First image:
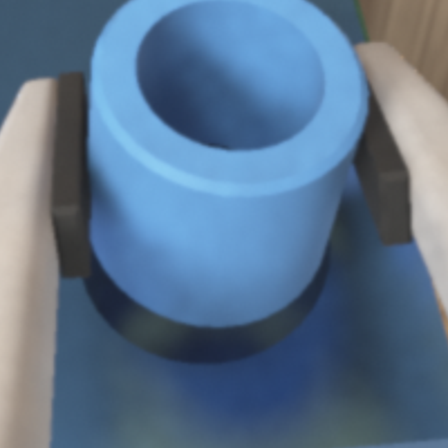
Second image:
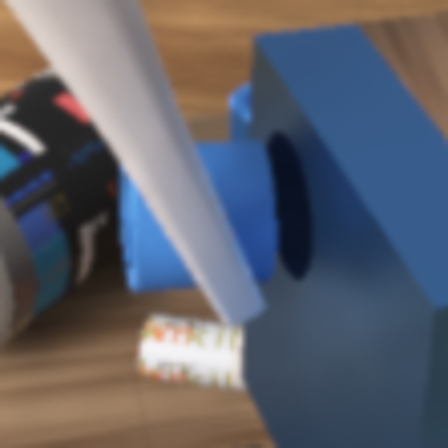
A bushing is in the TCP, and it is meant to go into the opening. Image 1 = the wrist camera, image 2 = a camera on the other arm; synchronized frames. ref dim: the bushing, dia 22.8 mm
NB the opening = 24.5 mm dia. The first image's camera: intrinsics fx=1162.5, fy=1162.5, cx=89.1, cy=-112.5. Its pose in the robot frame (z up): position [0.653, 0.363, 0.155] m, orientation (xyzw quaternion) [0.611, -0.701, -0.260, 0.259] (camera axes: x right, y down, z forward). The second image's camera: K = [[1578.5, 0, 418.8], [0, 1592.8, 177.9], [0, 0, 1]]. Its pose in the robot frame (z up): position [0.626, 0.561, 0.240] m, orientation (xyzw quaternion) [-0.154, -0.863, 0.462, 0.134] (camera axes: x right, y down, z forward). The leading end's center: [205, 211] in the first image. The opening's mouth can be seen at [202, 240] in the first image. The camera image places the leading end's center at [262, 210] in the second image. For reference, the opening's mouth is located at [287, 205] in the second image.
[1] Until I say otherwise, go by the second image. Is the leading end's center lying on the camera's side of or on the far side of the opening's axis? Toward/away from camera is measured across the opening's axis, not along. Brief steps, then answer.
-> The second image: leading end at [262, 210], opening at [287, 205]
The first image: leading end at [205, 211], opening at [202, 240]
Let g be the gap along the axis, d the offset away from the second image's camera, and s the offset downward in the second image
s ≈ 0.2 mm
In the second image it looks 4.1 mm out along the axis: 0.96 g + 0.29 d = 4.1
In the first image it looks 0.6 mm across the axis (right is positive): 0.8 d - 0.6 s = 0.6
Solving: g = 4.0 mm, d = 0.9 mm
Answer: far side

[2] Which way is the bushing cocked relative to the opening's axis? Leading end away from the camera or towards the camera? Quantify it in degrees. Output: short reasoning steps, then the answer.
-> If it were straight, the bushing would be seen about 74° from end-on
It's seen about 80° from end-on
Its rear end leans 80 - 74 = 6° away from the camera, so its leading end points towards the camera
Answer: 6 degrees towards
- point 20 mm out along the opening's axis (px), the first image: [189, 119]
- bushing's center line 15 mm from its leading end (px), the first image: [221, 118]
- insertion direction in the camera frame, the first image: [0.12, 0.72, 0.68]
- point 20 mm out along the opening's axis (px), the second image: [167, 225]
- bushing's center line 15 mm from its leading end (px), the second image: [169, 217]
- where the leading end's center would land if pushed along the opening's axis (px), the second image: [285, 207]
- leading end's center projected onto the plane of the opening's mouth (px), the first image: [207, 233]

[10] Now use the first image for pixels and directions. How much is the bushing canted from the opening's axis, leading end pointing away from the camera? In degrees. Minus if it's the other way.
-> 0
